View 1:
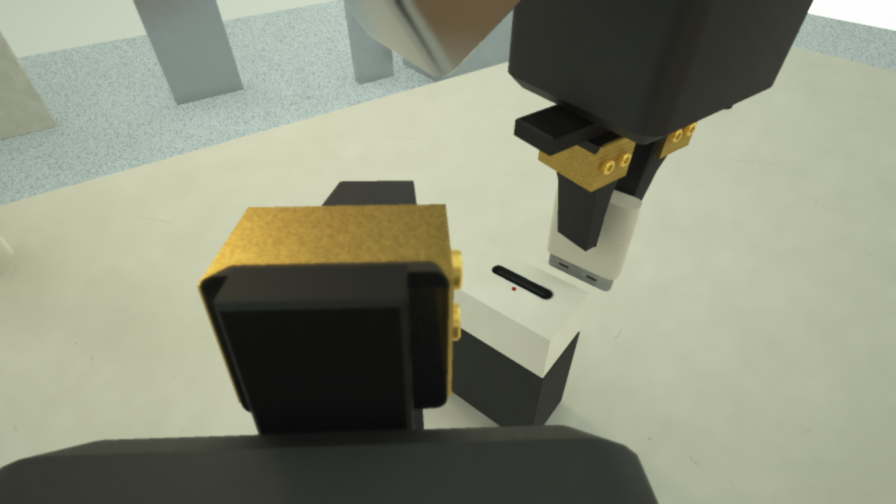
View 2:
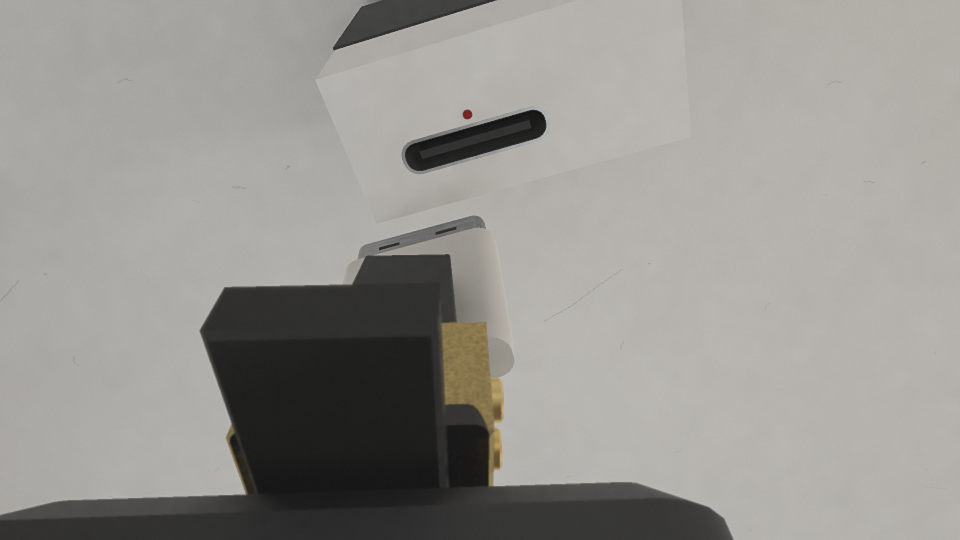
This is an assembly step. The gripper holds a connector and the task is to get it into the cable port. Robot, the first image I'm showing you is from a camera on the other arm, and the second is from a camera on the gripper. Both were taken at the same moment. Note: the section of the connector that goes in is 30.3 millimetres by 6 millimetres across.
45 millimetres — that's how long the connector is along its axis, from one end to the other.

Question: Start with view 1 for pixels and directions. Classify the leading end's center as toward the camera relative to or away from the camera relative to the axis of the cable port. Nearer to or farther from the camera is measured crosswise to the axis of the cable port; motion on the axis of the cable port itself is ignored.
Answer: Away
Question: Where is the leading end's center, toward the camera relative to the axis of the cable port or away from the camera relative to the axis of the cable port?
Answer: Away
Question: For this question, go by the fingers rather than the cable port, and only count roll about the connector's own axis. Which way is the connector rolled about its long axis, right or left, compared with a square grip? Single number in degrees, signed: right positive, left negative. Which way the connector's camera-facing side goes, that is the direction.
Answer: +15.3
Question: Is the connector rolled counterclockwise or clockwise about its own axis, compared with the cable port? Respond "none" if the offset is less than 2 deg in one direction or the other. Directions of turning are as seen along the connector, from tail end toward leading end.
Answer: none
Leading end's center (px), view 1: x=578, y=274
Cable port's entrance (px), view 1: x=521, y=281
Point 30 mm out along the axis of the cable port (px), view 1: x=527, y=229
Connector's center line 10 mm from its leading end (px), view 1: x=582, y=258
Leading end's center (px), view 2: x=422, y=240
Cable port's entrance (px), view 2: x=475, y=141
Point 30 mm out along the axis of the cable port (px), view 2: x=485, y=204
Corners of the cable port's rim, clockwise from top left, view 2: x=401, y=146, x=542, y=106, x=548, y=135, x=411, y=173
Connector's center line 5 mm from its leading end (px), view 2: x=421, y=251
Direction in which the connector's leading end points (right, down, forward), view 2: [-0.06, -0.55, 0.84]
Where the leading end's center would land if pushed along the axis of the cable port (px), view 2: x=422, y=239
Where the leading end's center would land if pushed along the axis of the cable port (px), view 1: x=578, y=275
